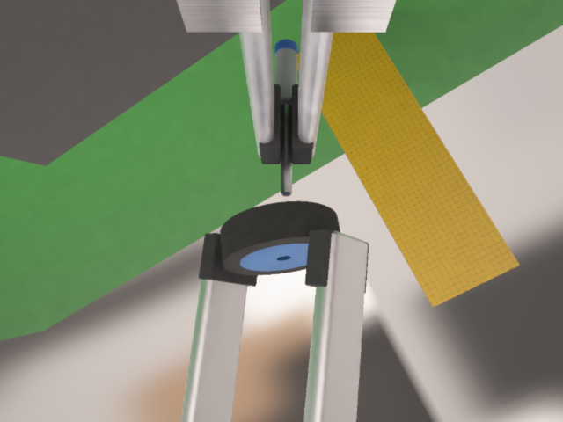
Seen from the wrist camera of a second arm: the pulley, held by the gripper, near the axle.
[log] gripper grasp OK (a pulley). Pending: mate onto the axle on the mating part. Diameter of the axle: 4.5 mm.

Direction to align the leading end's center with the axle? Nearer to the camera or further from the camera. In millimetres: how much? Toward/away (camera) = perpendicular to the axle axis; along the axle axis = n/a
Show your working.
Leading end at x=278, y=224, axle at x=286, y=195
Gap along the axis ≈ 11.5 mm
Pushed straight on, it lands at x=279, y=196
Its miss has a component of 1.3 px further from the camera
Scale that way ≈ 0.81 px/mm
Offset = 1.3 / 0.81 = 1.6 mm
=> 1.6 mm nearer
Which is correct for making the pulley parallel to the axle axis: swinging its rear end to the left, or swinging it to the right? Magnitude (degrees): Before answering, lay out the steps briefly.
Leading end at x=278, y=224
10 mm back along its center line: x=282, y=249
If it were straight, that would be at x=278, y=250
The difference has a component of 3.7 px to the right
At about 2.65 px/mm, that's 3.7 / 2.65 = 1.4 mm
Its rear end leans asin(1.4 / 10) = 8° that way, so its leading end points to the left
=> 8 degrees left
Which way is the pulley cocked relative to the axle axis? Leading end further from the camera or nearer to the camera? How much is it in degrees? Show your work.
Leading end at x=278, y=224
10 mm back along its center line: x=282, y=249
If it were straight, that would be at x=278, y=250
The difference has a component of 0.5 px nearer to the camera
At about 0.54 px/mm, that's 0.5 / 0.54 = 0.9 mm
Its rear end leans asin(0.9 / 10) = 5° that way, so its leading end points further from the camera
=> 5 degrees further
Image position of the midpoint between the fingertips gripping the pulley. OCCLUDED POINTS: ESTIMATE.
x=282, y=237
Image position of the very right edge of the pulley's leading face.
x=336, y=217
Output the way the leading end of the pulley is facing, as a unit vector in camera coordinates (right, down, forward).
[-0.14, -0.91, 0.39]
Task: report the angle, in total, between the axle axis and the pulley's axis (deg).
10
